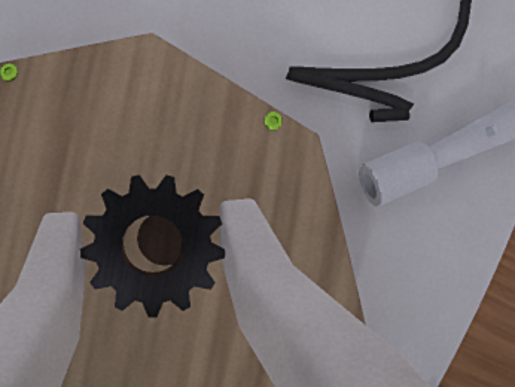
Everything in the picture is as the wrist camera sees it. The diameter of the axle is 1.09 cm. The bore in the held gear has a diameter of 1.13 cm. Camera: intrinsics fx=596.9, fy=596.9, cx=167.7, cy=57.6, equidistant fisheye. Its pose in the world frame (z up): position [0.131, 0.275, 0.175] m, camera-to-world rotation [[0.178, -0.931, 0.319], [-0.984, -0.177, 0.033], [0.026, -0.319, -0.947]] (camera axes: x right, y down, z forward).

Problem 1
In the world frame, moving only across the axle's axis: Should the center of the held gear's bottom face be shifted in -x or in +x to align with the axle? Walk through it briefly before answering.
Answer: Move right ≈ 2.4 mm, along [0.18, -0.98, 0.00]
Move down in the image ≈ -1.1 mm, along [-0.98, -0.18, 0.00]
x: 2.4 × 0.18 + -1.1 × -0.98 = 1.5 mm
Answer: +x

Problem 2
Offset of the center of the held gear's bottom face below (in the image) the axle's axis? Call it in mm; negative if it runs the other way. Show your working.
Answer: Leading end at (152, 243), axle at (164, 238)
Gap along the axis ≈ 1.2 mm
Pushed straight on, it lands at (152, 243)
Its miss has a component of 5.5 px down in the image
Scale that way ≈ 5.02 px/mm
Offset = 5.5 / 5.02 = 1.1 mm
Answer: 1.1

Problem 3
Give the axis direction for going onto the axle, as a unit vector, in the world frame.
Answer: [0.00, 0.00, -1.00]

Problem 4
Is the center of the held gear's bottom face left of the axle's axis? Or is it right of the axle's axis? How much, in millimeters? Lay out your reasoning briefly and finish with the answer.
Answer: Leading end at (152, 243), axle at (164, 238)
Gap along the axis ≈ 1.2 mm
Pushed straight on, it lands at (152, 243)
Its miss has a component of 12.0 px left
Scale that way ≈ 5.1 px/mm
Offset = 12.0 / 5.1 = 2.4 mm
Answer: 2.4 mm left

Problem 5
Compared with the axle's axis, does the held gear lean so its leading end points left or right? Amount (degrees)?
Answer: 0 degrees

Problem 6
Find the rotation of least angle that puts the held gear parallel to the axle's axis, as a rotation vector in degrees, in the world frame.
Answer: [0, 4, 0]

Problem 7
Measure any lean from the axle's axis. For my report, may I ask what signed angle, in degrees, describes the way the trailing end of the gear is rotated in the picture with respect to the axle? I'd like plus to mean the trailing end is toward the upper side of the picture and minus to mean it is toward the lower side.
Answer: -4°

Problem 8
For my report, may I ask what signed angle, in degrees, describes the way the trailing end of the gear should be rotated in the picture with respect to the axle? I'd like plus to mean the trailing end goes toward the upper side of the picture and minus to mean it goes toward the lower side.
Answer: +4°

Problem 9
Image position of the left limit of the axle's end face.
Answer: (137, 238)

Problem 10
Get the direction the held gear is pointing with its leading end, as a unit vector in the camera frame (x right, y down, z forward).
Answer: [-0.02, 0.25, 0.97]

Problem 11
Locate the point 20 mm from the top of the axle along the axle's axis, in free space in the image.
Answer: (167, 235)

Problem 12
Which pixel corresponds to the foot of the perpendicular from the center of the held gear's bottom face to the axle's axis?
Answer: (164, 238)

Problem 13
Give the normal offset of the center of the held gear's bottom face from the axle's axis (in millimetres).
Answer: 2.6
